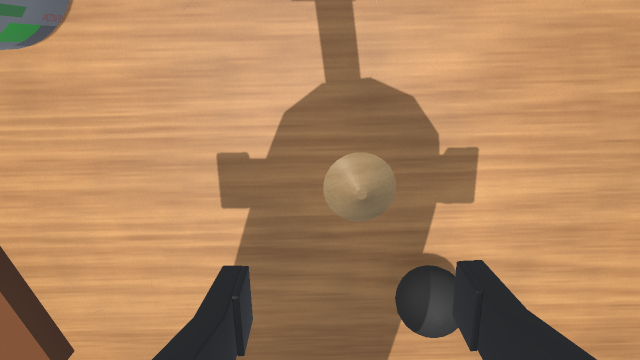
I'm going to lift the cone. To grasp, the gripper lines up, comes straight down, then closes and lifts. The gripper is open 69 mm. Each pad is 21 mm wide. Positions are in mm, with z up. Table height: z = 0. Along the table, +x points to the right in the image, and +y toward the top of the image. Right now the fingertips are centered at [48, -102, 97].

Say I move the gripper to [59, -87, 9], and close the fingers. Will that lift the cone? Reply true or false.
false

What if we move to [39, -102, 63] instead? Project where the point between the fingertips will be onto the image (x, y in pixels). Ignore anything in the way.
[324, 245]

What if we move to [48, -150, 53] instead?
[342, 329]

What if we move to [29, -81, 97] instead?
[293, 235]

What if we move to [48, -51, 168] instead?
[397, 252]
